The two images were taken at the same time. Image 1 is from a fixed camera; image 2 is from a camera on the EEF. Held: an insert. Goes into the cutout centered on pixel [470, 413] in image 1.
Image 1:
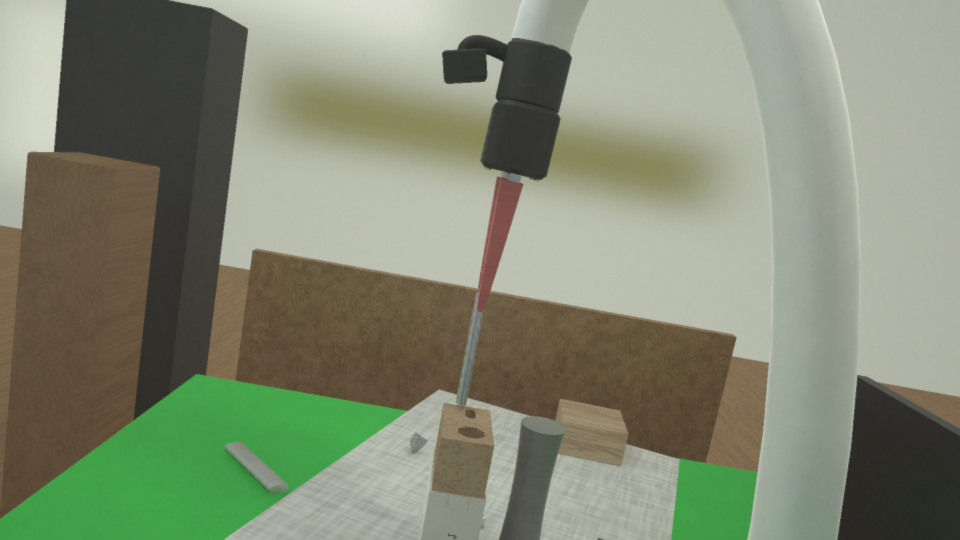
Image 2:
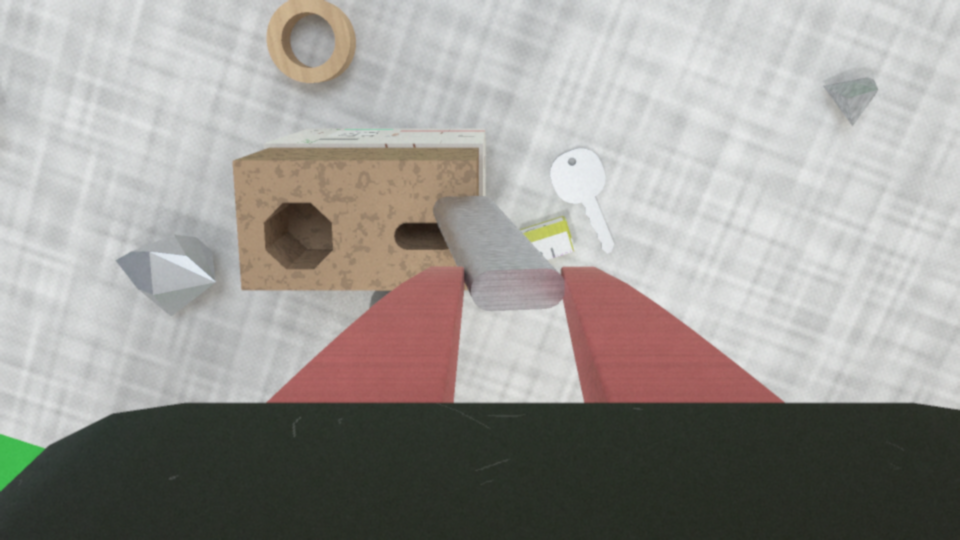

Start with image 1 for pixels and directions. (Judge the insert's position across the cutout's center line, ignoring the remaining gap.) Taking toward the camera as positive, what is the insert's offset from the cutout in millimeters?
-12 mm

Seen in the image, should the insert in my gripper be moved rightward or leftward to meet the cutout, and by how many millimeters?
Rightward, 10 mm

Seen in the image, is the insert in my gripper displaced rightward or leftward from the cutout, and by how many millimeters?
Leftward, 10 mm

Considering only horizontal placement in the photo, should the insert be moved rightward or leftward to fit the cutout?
It should be moved rightward.

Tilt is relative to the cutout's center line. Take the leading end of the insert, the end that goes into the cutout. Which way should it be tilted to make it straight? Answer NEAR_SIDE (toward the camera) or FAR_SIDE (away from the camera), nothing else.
FAR_SIDE
